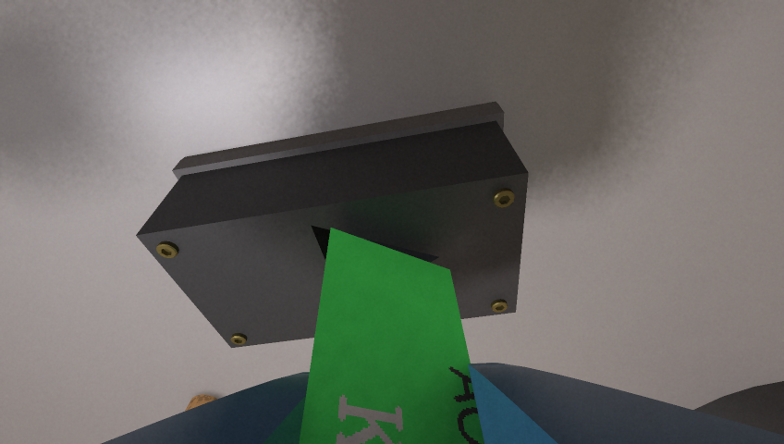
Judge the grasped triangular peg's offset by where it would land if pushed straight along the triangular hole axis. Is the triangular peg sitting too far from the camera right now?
No
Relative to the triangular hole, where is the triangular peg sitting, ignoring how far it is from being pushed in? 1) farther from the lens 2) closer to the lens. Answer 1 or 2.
2
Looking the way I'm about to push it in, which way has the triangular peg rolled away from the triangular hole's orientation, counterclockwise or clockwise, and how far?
Clockwise, 7°.
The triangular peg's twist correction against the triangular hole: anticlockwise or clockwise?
The twist correction is anticlockwise.
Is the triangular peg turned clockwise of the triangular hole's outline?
Yes.
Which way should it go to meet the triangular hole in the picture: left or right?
Left
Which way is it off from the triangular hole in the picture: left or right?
Right
